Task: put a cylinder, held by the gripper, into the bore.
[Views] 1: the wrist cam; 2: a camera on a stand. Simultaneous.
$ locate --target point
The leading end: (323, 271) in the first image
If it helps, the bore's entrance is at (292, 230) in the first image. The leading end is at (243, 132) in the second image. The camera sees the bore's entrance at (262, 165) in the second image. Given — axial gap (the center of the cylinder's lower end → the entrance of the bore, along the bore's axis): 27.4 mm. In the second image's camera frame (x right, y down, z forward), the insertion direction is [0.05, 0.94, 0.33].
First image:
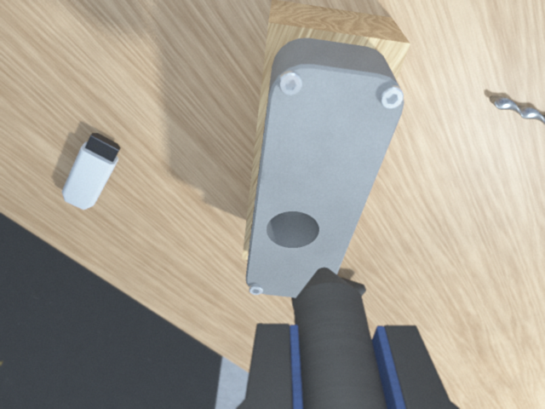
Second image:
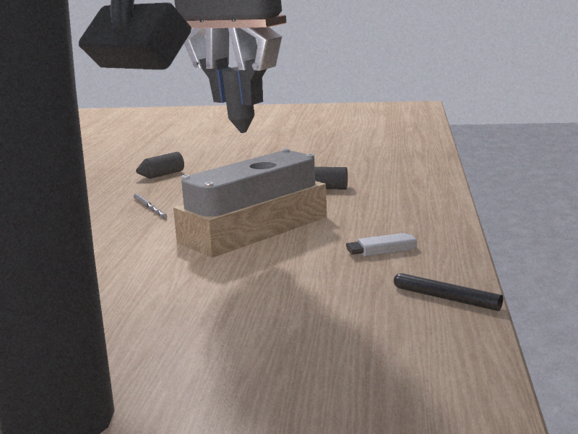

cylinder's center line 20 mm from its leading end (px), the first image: (331, 328)
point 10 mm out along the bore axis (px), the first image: (292, 249)
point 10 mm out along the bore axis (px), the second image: (262, 153)
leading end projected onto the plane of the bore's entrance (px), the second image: (245, 166)
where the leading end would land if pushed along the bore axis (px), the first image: (318, 213)

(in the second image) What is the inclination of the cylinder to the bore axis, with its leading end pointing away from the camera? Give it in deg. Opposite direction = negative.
0

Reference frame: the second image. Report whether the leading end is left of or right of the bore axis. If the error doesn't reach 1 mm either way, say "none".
left

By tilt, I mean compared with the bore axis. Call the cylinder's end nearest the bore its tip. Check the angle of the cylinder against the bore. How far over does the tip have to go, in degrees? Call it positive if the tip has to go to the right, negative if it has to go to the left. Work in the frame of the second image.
-3°

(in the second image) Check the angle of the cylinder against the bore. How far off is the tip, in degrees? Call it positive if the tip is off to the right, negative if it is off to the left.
+3°

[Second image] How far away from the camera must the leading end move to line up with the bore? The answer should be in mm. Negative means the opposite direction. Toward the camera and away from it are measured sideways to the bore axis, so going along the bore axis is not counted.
0.4
